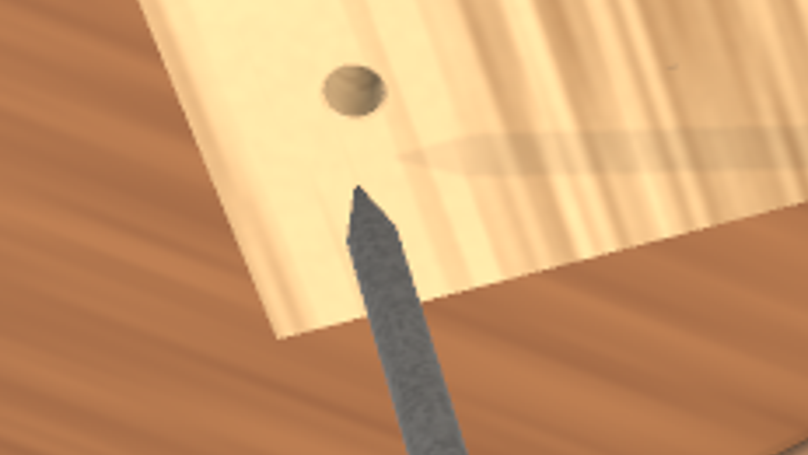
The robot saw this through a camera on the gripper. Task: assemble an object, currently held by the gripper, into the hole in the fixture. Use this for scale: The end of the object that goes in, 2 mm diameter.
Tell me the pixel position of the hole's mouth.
(353, 93)
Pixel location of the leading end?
(357, 189)
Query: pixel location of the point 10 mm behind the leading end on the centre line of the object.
(408, 358)
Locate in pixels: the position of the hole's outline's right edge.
(383, 96)
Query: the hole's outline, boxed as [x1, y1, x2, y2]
[323, 67, 383, 119]
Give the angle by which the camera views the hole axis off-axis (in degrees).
33°
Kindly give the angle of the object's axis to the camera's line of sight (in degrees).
39°
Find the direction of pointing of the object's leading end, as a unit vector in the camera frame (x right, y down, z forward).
[-0.25, -0.42, 0.87]
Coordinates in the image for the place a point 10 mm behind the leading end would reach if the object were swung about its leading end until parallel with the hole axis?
(343, 348)
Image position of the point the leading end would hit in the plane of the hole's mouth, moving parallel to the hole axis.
(360, 161)
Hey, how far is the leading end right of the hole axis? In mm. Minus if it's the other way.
1
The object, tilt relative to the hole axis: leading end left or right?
Left
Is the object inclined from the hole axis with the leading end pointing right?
No
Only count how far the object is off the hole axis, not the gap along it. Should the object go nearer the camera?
Yes
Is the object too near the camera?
No
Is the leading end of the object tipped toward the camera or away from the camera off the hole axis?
Toward
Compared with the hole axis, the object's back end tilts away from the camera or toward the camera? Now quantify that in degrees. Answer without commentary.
Away, 3°
